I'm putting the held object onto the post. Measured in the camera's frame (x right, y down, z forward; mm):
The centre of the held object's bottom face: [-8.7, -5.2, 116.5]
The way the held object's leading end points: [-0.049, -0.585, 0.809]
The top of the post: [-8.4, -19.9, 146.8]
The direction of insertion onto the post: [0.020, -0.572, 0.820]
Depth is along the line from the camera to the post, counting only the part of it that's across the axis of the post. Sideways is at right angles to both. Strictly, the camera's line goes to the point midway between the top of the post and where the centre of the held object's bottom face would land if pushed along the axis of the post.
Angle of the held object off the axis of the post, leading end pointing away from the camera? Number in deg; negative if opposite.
-0.3

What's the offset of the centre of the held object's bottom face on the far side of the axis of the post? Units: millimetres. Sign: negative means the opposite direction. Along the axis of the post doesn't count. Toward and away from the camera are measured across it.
-5.2

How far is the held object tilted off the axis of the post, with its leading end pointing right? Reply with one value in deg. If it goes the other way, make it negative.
-4.0
